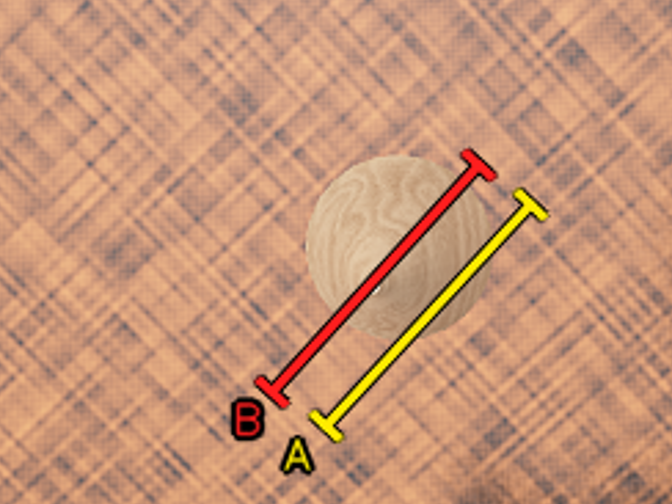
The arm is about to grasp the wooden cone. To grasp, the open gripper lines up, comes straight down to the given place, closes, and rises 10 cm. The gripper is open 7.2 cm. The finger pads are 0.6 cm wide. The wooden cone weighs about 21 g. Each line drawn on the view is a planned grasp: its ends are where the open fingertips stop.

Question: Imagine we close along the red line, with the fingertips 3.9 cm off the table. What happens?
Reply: It's held firmly, and lifts cleanly.
